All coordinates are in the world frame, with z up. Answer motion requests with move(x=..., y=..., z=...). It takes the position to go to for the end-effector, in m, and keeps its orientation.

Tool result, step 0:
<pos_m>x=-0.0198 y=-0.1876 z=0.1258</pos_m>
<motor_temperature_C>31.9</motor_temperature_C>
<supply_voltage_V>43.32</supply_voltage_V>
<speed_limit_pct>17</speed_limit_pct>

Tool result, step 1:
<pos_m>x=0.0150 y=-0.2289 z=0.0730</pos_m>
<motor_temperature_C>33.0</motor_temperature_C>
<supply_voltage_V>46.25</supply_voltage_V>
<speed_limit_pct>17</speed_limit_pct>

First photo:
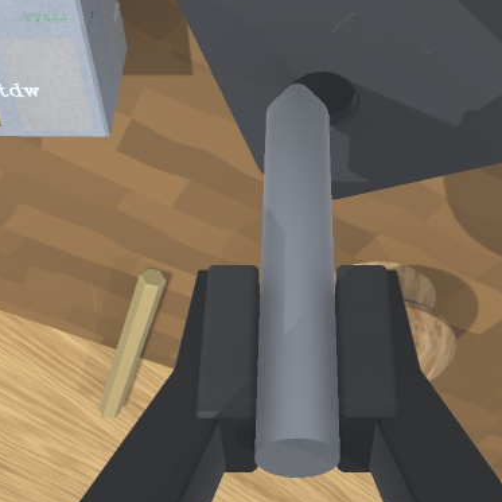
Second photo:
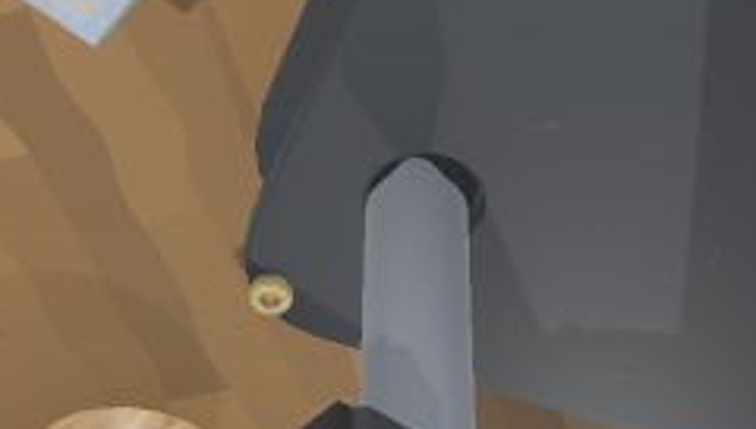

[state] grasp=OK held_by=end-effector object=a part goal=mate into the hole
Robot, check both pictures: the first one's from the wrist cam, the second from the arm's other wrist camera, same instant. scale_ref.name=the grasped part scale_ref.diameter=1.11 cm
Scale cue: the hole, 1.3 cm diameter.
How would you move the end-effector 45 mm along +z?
move(x=0.0150, y=-0.2289, z=0.1180)

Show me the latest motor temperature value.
33.0 C

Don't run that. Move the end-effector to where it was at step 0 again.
move(x=-0.0198, y=-0.1876, z=0.1258)

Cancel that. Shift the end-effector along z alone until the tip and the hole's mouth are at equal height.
move(x=0.0150, y=-0.2289, z=0.0713)
